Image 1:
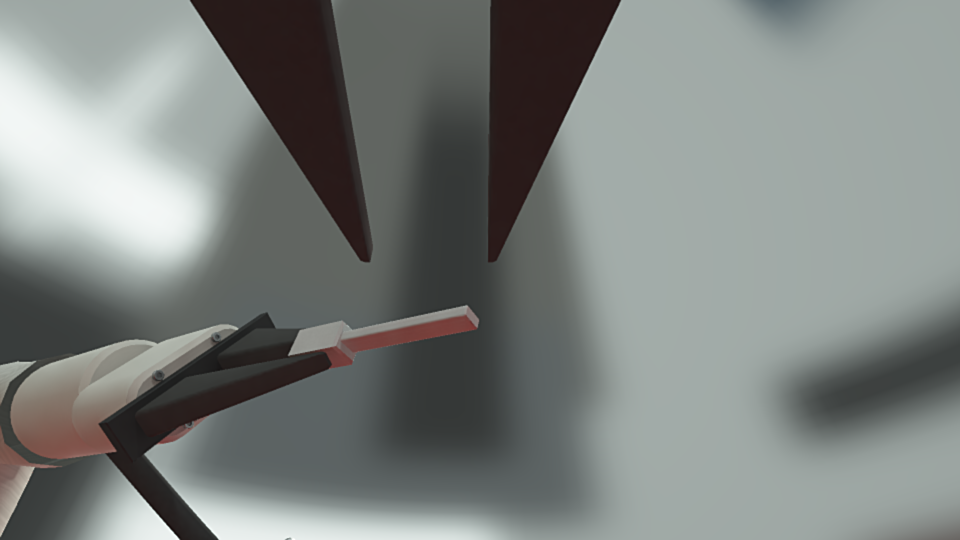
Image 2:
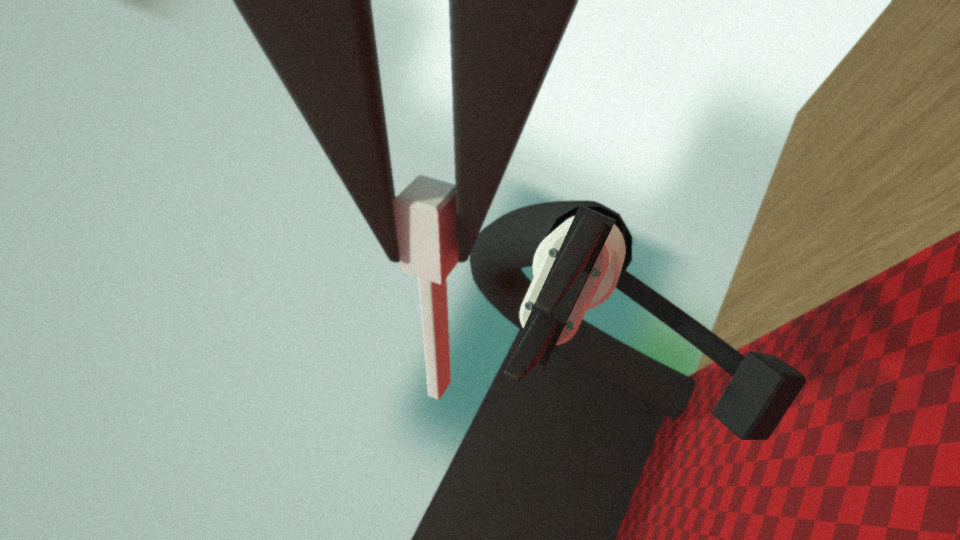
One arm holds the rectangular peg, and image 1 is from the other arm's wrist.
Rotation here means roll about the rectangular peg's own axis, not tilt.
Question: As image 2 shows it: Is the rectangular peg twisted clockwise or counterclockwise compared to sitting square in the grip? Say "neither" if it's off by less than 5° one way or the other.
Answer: Clockwise

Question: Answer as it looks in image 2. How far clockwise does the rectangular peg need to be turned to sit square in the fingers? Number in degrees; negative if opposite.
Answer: -25

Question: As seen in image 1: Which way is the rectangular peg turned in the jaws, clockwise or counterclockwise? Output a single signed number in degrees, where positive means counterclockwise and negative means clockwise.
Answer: 25

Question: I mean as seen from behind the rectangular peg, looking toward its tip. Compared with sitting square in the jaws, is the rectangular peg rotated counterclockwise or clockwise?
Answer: Clockwise

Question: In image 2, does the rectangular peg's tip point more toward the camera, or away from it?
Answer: Away
